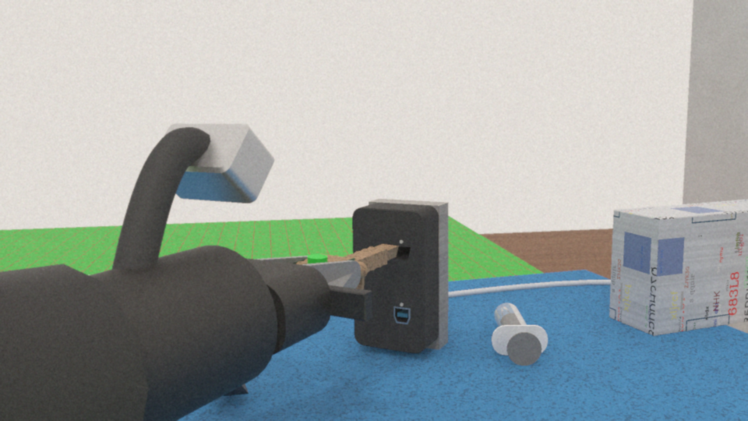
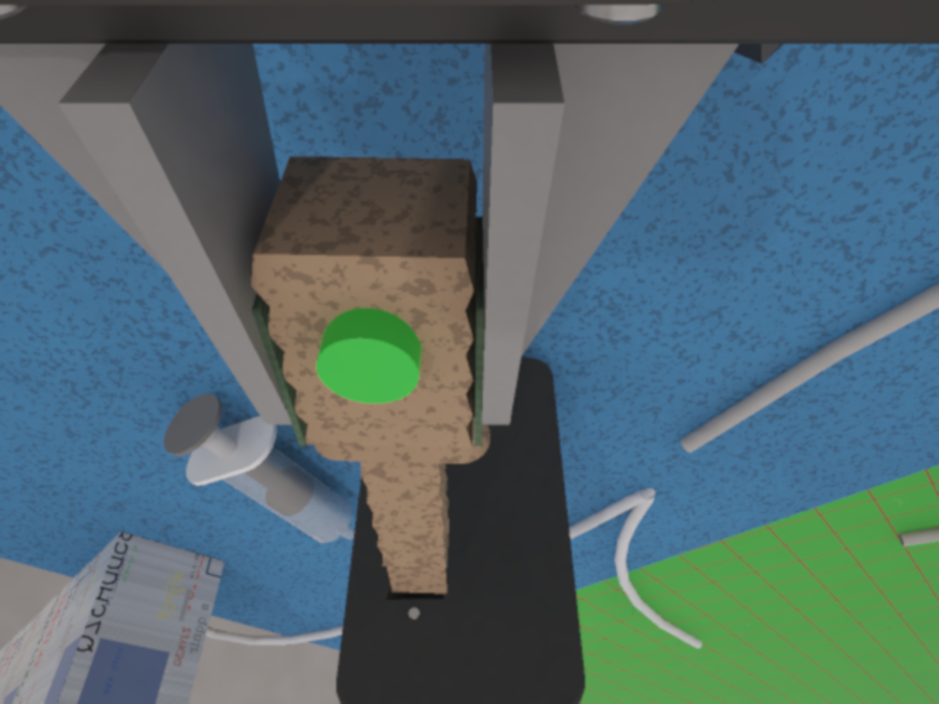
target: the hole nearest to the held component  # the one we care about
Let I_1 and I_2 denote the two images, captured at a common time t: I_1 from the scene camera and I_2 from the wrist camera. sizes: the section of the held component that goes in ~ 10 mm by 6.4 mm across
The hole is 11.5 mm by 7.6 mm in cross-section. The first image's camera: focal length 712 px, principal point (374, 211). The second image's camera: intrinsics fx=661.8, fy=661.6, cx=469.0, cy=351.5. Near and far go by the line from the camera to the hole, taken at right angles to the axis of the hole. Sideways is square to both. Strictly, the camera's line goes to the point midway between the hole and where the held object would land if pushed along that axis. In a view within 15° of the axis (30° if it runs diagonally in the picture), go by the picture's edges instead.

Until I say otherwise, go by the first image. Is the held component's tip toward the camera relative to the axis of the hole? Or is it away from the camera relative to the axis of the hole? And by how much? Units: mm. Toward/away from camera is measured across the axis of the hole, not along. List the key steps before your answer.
The first image: tip at (390, 250), hole at (401, 253)
The second image: tip at (421, 576), hole at (416, 580)
Let g be the gap along the axis, d the offset away from the first image's camera, and s the offset downward in the first image
s ≈ -3.8 mm
In the first image it looks 4.8 mm out along the axis: 0.46 g + 0.89 d + 0.01 s = 4.8
In the second image it looks 1.1 mm across the axis (right is positive): 0.99 d - 0.17 s = 1.1
Solving: g = 9.6 mm, d = 0.5 mm
Answer: away, 0.5 mm
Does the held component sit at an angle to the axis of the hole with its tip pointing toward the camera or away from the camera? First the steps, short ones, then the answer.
Tip at (390, 250)
30 mm back along its center line: (364, 261)
If it were straight, that would be at (366, 261)
The difference has a component of 1.8 px away from the camera
At about 1.66 px/mm, that's 1.8 / 1.66 = 1.1 mm
Its back end leans asin(1.1 / 30) = 2° that way, so its tip points toward the camera
Answer: toward
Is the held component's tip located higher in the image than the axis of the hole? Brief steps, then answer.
Tip at (390, 250), hole at (401, 253)
Gap along the axis ≈ 9.6 mm
Pushed straight in, it lands at (398, 247)
Its miss has a component of 6.6 px up in the image
Scale that way ≈ 1.76 px/mm
Offset = 6.6 / 1.76 = 3.8 mm
Answer: yes
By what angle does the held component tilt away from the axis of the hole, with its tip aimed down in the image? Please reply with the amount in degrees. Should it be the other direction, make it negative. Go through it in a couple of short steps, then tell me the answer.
Tip at (390, 250)
30 mm back along its center line: (364, 261)
If it were straight, that would be at (366, 261)
The difference has a component of 1.1 px up in the image
At about 1.92 px/mm, that's 1.1 / 1.92 = 0.6 mm
Its back end leans asin(0.6 / 30) = 1° that way, so its tip points down in the image
Answer: 1
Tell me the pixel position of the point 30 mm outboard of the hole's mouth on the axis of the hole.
(378, 263)
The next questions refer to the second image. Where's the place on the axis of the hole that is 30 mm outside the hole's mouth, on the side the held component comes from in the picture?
(397, 509)
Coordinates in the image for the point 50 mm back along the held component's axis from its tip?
(400, 422)
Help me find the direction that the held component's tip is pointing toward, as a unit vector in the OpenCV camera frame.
[0.00, 0.66, 0.75]
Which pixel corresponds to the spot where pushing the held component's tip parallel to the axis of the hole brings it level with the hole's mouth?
(425, 595)
